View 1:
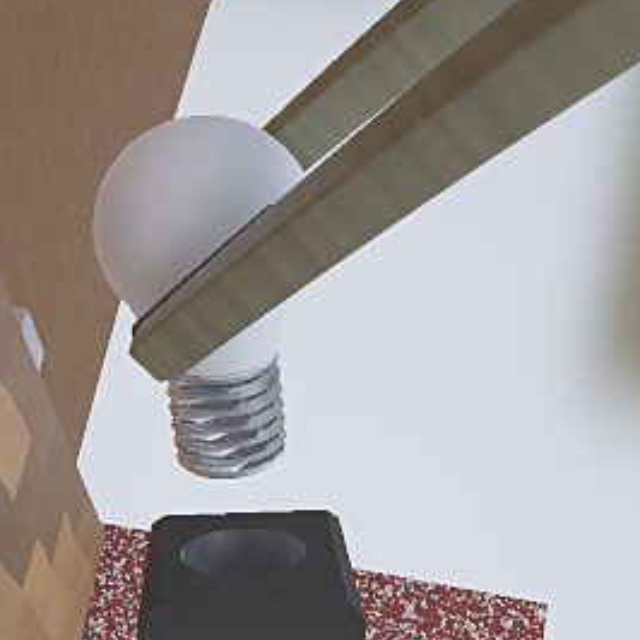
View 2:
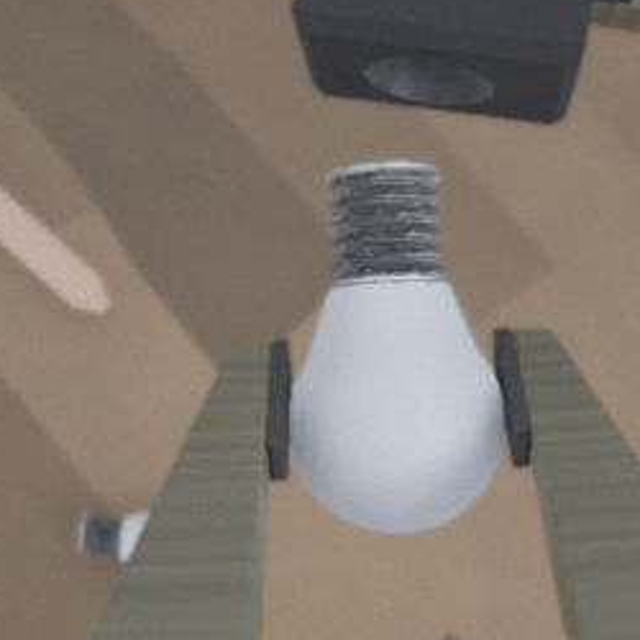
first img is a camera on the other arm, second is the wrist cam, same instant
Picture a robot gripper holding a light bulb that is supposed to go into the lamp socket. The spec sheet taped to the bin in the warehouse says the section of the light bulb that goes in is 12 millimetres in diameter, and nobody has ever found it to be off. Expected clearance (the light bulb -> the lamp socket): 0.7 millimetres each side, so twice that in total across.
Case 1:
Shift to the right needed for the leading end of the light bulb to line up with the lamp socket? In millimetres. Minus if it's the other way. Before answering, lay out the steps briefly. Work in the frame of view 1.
Leading end at (232, 453), lamp socket at (243, 551)
Gap along the axis ≈ 9.9 mm
Pushed straight in, it lands at (235, 539)
Its miss has a component of 7.4 px to the left
Scale that way ≈ 9.31 px/mm
Offset = 7.4 / 9.31 = 0.8 mm
Answer: 0.8
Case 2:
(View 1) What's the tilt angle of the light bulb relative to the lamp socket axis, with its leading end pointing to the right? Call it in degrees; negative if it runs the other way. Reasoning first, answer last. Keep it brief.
Leading end at (232, 453)
30 mm back along its center line: (199, 180)
If it were straight, that would be at (223, 168)
The difference has a component of 23.7 px to the left
At about 10.32 px/mm, that's 23.7 / 10.32 = 2.3 mm
Its back end leans asin(2.3 / 30) = 4° that way, so its leading end points to the right
Answer: 4
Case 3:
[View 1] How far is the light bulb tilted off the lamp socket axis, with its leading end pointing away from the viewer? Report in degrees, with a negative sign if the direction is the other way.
11
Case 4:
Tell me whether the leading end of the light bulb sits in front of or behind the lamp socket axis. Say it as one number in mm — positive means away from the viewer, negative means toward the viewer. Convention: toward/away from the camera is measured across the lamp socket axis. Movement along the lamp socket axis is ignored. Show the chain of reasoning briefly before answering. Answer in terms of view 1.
View 1: leading end at (232, 453), lamp socket at (243, 551)
View 2: leading end at (382, 171), lamp socket at (429, 82)
Let g be the gap along the axis, d the offset away from view 1's camera, and s the offset to the right in view 1
s ≈ -0.8 mm
In view 1 it looks 10.4 mm out along the axis: 0.93 g + 0.38 d = 10.4
In view 2 it looks -3.4 mm across the axis (right is positive): -1.0 d - 0.06 s = -3.4
Solving: g = 9.8 mm, d = 3.4 mm
Answer: 3.4
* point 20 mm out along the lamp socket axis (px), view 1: (237, 367)
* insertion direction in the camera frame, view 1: [0.01, 0.90, 0.43]
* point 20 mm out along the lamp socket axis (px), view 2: (401, 272)
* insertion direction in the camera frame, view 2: [0.14, -0.96, 0.23]
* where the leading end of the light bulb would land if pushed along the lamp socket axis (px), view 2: (397, 80)
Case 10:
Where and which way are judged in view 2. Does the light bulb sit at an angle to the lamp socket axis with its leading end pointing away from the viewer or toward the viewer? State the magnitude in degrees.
4° toward
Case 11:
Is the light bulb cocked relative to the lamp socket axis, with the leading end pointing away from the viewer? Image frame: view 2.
no
